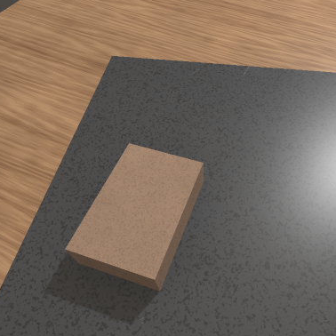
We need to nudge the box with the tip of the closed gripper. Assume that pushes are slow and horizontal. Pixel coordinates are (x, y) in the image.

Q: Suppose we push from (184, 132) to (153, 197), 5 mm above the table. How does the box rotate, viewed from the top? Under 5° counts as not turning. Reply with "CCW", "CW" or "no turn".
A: no turn
